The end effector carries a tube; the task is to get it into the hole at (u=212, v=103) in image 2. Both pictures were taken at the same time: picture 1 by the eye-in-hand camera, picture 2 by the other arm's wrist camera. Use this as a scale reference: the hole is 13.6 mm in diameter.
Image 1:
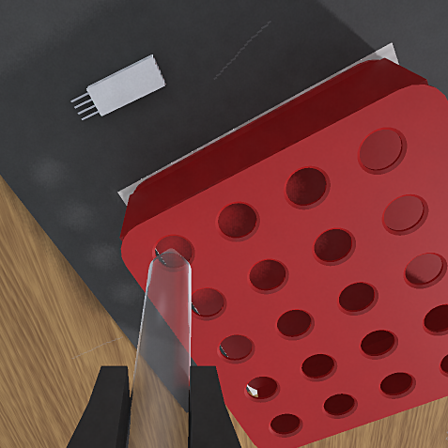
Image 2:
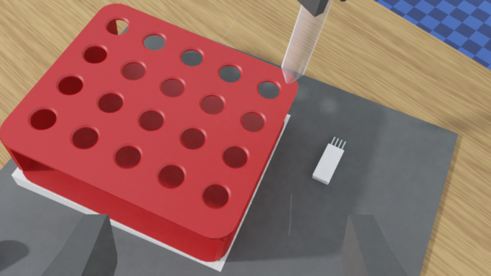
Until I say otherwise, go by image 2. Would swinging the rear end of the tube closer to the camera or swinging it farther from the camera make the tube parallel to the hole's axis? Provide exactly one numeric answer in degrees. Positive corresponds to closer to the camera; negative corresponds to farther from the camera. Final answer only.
+1
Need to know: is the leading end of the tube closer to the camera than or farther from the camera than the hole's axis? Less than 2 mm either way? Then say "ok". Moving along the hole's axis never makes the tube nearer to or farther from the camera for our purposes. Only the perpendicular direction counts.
Farther
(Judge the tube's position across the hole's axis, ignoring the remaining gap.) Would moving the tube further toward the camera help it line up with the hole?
Yes
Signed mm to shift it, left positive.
39.3 mm
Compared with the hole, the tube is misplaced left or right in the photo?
Right
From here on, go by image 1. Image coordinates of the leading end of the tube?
[171, 252]
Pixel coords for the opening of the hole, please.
[267, 276]
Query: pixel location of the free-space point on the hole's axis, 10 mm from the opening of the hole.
[271, 291]
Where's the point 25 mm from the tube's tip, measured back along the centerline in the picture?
[168, 296]
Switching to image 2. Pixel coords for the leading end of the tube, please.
[288, 81]
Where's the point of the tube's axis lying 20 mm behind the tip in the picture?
[296, 58]
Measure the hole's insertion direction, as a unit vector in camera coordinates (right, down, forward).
[-0.13, 0.50, 0.86]
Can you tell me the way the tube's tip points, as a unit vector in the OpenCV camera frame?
[-0.14, 0.51, 0.85]
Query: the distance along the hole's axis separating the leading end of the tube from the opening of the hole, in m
0.0199
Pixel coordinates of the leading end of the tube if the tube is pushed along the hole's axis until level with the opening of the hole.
[281, 101]
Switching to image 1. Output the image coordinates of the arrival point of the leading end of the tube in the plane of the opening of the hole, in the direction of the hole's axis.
[172, 225]
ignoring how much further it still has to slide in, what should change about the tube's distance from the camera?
make it farther
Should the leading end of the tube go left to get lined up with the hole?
No
